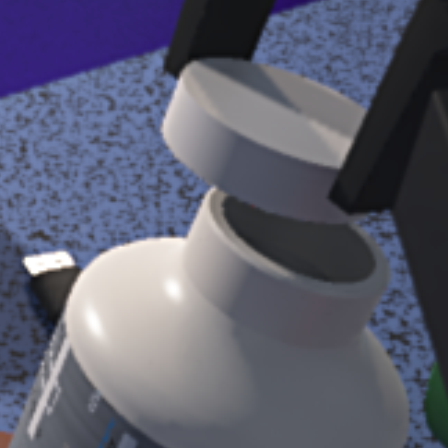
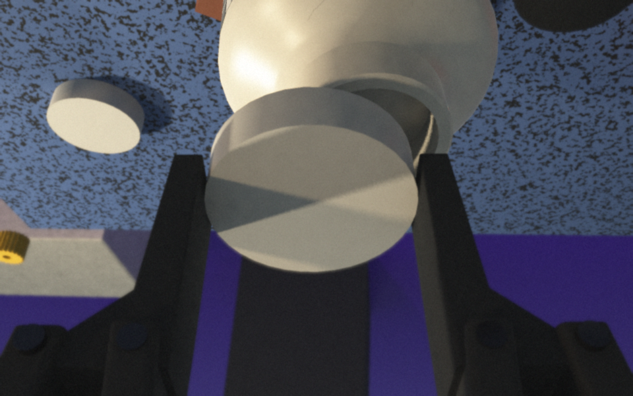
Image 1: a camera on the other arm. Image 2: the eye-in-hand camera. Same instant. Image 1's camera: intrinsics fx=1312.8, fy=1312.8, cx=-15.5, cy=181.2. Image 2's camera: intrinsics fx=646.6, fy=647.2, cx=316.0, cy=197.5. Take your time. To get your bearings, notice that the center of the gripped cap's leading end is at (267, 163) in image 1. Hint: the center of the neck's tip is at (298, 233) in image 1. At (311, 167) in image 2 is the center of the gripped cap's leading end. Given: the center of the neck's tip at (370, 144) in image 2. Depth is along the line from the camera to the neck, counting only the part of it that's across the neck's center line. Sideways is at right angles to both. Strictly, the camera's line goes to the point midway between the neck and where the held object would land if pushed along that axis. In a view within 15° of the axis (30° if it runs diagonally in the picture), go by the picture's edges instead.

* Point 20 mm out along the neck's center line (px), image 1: (343, 143)
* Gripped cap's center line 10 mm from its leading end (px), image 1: (287, 117)
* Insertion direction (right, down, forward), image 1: [-0.29, 0.83, 0.48]
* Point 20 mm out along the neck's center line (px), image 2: (380, 210)
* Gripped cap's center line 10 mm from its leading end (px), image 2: (311, 201)
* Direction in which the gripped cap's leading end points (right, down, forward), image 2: [-0.01, -0.72, 0.69]
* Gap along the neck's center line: 0.70 cm
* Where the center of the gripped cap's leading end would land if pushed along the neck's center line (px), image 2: (310, 145)
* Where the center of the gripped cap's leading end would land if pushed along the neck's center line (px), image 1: (253, 193)
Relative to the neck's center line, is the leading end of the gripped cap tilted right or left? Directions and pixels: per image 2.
Right
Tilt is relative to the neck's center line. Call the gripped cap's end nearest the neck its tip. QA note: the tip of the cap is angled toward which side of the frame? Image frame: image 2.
Right
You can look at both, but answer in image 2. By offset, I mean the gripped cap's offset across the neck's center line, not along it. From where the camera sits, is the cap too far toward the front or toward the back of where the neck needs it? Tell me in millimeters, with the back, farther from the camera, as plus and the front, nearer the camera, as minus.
-1.5 mm
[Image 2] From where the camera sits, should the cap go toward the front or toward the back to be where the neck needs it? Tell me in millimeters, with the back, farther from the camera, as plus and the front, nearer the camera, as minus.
+1.5 mm
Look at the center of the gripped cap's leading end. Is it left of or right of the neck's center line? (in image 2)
Left
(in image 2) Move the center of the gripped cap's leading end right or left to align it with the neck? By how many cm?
Right, 1.32 cm
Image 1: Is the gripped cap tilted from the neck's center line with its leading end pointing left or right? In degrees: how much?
Right, 2°
